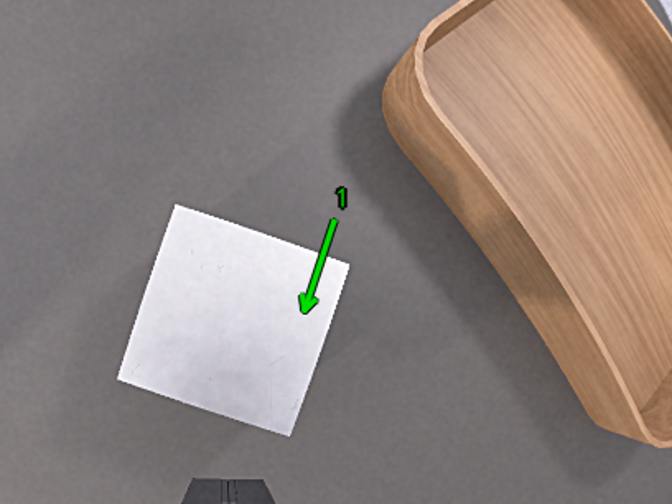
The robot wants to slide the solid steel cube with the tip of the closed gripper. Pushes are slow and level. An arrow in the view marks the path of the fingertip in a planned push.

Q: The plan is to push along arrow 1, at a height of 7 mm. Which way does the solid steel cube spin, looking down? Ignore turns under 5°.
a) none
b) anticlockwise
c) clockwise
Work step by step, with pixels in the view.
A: The push goes from (334, 221) to (304, 310).
In the view, it goes mostly down.
The center of mass is at (231, 318).
The push's line passes right of the center of mass.
Pushing down, right of the center of mass, turns it clockwise.
Answer: c
